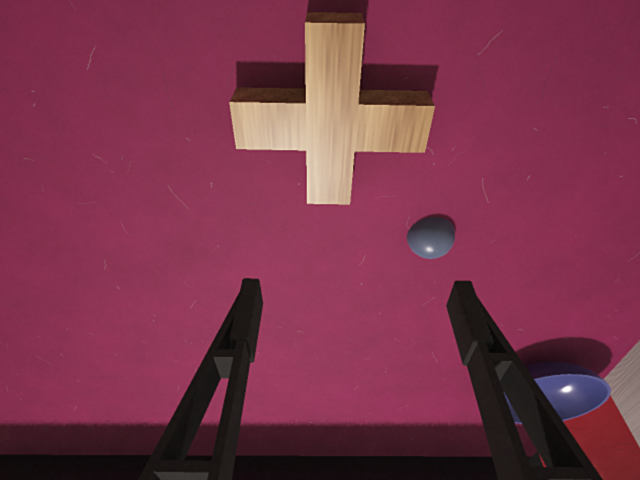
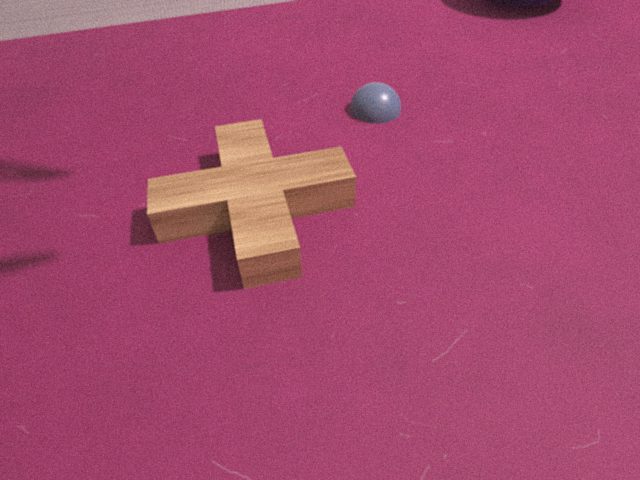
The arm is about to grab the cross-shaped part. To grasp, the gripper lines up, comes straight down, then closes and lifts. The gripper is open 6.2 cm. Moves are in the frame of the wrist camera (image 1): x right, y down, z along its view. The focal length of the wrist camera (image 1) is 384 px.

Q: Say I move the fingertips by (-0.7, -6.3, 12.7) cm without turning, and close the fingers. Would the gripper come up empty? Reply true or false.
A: false

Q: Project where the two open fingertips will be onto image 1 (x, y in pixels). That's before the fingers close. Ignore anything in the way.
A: (279, 170) and (373, 170)

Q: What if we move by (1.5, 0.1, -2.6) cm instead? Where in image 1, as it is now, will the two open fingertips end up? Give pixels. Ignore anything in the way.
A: (304, 309) and (541, 312)

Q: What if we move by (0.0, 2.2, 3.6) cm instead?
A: (274, 331) and (420, 333)

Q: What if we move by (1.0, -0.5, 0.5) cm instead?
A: (292, 275) and (473, 277)

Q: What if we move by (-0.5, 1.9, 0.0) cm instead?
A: (245, 348) and (433, 350)
